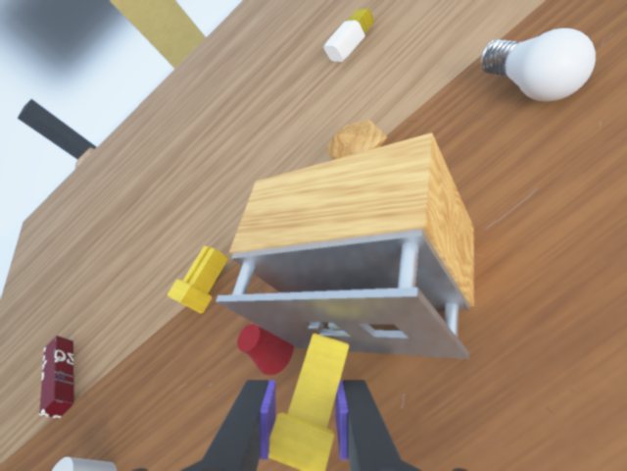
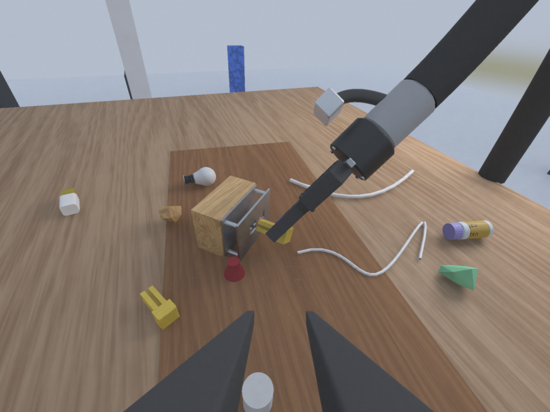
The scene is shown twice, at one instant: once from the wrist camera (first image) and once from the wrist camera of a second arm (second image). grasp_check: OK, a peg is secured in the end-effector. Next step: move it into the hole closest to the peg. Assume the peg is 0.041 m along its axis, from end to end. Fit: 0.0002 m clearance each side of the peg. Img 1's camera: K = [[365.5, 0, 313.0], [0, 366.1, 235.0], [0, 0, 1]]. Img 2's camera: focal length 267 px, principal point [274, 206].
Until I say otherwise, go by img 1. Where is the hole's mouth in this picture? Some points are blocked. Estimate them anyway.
[325, 329]

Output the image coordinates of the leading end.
[330, 342]

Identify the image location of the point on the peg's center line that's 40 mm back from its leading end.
[296, 461]

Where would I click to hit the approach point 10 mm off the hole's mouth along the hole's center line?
[320, 354]

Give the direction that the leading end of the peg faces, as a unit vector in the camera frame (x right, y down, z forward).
[0.30, -0.83, 0.47]

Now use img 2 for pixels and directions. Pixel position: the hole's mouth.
[253, 227]

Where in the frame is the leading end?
[259, 224]

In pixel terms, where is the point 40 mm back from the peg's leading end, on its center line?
[288, 235]

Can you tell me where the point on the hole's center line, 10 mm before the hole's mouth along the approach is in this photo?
[260, 229]

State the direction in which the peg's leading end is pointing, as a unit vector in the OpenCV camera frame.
[-0.87, -0.30, 0.39]

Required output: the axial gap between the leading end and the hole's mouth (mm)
6.0 mm

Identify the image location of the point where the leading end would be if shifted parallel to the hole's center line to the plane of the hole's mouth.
[255, 223]

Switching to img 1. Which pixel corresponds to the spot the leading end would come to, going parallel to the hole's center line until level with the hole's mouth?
[333, 327]

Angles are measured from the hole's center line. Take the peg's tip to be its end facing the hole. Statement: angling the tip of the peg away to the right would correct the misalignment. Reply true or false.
false

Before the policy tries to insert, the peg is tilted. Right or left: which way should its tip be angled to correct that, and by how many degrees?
Left, 5 degrees

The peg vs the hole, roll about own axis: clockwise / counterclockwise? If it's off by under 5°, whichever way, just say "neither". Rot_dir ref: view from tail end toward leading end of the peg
Clockwise

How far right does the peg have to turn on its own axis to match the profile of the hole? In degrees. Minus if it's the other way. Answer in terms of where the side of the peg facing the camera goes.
-32

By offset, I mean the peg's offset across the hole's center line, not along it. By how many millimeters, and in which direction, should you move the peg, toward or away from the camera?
5.4 mm away from the camera

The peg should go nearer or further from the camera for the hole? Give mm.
Further, 5.4 mm.
